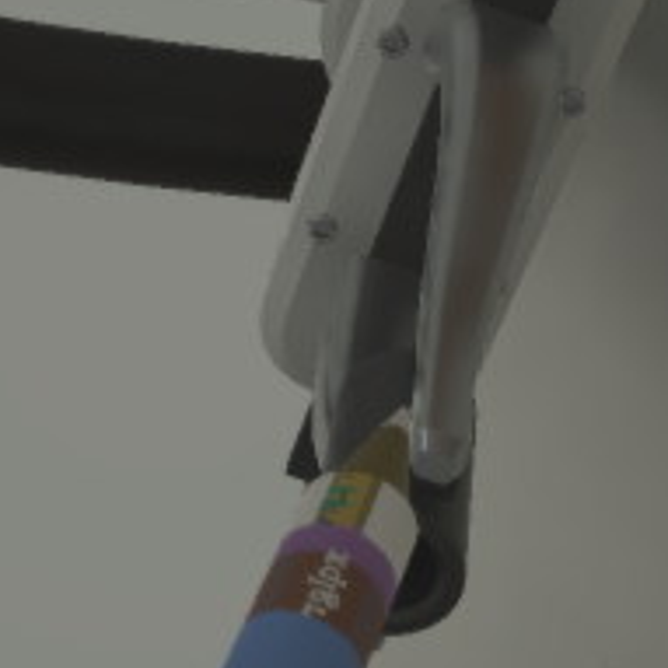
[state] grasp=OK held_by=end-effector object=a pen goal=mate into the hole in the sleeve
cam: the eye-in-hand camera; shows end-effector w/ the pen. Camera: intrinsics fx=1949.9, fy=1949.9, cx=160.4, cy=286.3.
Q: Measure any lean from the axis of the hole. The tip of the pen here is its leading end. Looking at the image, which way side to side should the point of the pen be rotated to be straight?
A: Left
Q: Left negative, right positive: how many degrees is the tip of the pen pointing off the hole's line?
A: 10°
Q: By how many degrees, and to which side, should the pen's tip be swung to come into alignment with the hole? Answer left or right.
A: 10 degrees, left
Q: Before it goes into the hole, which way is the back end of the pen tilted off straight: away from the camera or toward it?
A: The back end is tilted 6° away from the camera.
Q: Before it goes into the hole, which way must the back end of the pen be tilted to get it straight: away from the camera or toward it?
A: The back end must be tilted 6° toward the camera.
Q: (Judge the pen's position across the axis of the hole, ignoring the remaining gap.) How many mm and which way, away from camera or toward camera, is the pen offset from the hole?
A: 27.3 mm toward the camera.
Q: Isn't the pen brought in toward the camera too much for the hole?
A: Yes
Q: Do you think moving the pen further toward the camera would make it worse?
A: Yes
